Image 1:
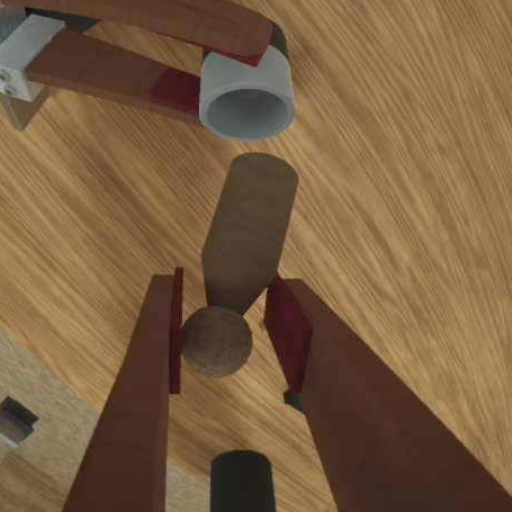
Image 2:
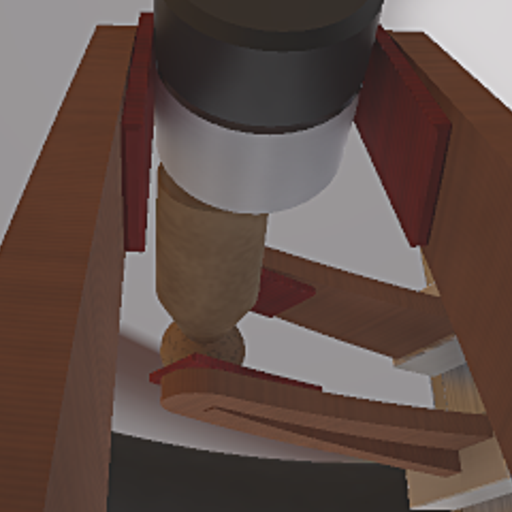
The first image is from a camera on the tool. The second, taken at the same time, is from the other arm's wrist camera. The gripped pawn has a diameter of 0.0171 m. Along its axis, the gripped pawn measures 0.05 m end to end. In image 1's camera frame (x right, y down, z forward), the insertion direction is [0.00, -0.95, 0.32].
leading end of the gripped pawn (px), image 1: (264, 172)
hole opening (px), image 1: (247, 115)
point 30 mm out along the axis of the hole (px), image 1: (250, 226)
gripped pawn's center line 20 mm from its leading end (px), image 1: (243, 246)
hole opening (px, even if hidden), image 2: (250, 137)
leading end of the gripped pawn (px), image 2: (215, 172)
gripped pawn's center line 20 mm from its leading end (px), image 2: (208, 267)
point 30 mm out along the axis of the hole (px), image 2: (234, 254)
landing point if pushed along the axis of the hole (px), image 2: (219, 109)
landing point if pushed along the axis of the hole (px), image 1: (262, 126)
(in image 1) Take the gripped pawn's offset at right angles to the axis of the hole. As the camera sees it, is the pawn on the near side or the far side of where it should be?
the far side
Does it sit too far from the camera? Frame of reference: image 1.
Yes.
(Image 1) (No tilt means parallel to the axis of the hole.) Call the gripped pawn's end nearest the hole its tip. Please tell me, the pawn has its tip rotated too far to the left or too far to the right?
Too far to the right.
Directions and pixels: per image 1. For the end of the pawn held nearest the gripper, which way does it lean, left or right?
left
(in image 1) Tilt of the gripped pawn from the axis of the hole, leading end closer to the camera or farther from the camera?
farther
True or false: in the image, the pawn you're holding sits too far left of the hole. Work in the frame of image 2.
True
